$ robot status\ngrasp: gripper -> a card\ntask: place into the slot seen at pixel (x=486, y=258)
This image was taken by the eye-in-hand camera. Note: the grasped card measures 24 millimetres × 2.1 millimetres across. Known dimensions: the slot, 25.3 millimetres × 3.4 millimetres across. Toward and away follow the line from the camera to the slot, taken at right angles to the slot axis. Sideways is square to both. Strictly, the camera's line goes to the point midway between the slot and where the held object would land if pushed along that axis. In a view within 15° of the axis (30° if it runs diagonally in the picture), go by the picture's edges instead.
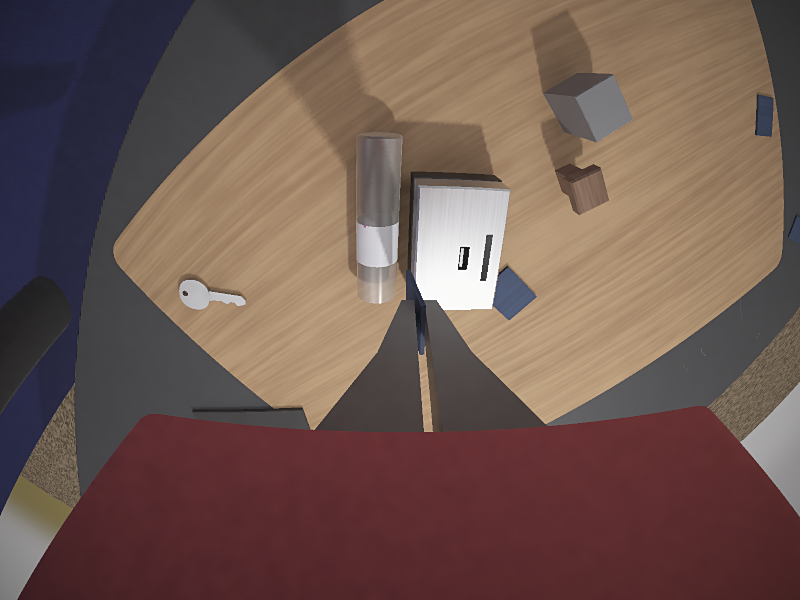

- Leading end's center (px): (408, 292)
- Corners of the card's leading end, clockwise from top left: (405, 269), (410, 269), (410, 313), (405, 314)
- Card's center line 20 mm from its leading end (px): (416, 315)
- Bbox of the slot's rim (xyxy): [479, 234, 493, 281]
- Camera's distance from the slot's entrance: 18.4 cm

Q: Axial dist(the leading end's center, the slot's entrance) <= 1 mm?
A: No
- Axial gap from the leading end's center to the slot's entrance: 8.6 mm
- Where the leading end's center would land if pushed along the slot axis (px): (406, 283)

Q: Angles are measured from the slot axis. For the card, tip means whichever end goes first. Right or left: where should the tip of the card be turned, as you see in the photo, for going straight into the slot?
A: right

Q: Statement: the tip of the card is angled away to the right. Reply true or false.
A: false

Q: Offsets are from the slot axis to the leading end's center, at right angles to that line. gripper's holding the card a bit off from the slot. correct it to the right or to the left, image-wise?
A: to the right

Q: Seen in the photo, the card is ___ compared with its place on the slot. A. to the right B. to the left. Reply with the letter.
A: B

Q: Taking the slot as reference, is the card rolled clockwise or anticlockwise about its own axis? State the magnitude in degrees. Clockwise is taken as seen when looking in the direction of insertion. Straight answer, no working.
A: Anticlockwise, 2°
